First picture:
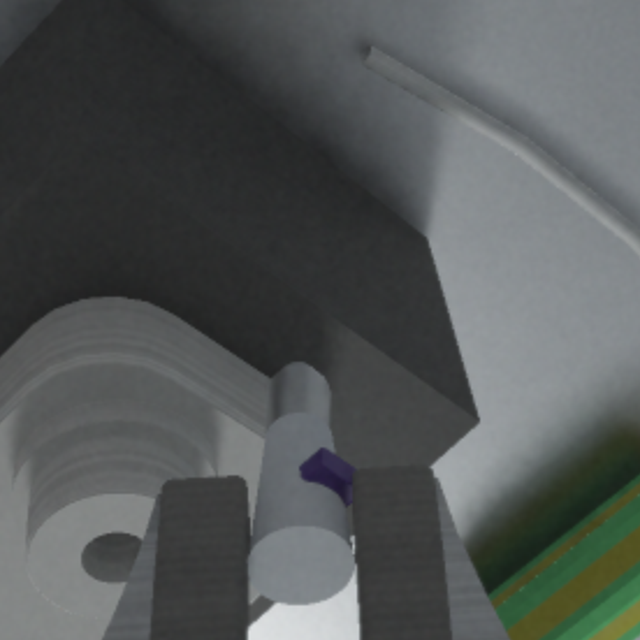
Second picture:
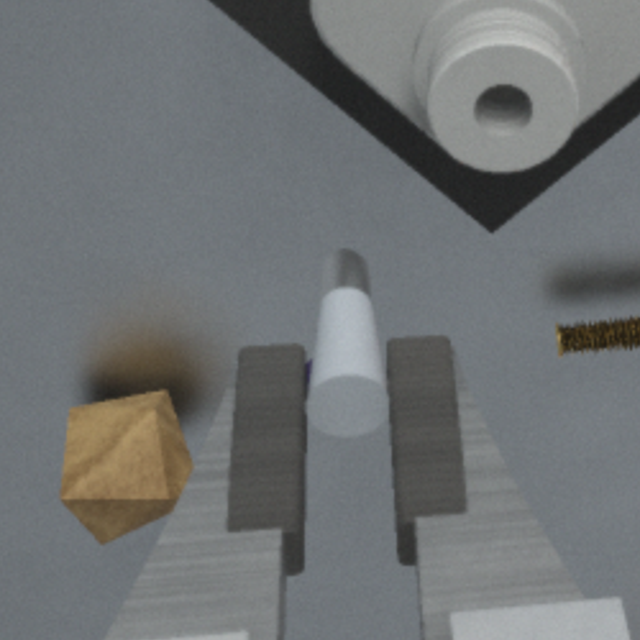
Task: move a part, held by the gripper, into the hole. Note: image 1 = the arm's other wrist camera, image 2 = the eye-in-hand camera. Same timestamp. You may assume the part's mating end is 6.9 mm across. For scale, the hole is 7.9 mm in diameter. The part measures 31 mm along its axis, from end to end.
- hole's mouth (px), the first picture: (116, 558)
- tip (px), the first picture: (297, 374)
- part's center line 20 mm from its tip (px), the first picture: (299, 492)
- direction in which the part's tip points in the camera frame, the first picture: [-0.15, -0.55, 0.82]
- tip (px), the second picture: (345, 258)
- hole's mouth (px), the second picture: (503, 110)
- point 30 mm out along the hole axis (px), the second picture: (515, 241)
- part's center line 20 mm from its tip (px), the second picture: (347, 349)
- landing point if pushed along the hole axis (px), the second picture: (345, 257)
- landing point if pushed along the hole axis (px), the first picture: (297, 373)

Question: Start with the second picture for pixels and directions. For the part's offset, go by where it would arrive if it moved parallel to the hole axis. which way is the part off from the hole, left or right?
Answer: left

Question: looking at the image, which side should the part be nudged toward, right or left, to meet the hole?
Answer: right

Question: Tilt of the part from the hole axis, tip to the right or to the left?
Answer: left

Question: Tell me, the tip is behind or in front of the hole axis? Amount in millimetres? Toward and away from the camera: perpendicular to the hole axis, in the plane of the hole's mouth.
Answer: 25 mm behind

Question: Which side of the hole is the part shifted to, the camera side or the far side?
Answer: The far side, 25 mm.

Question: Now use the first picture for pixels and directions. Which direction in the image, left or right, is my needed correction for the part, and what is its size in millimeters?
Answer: Left, 21 mm

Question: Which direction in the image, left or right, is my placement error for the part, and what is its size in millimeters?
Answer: Right, 21 mm
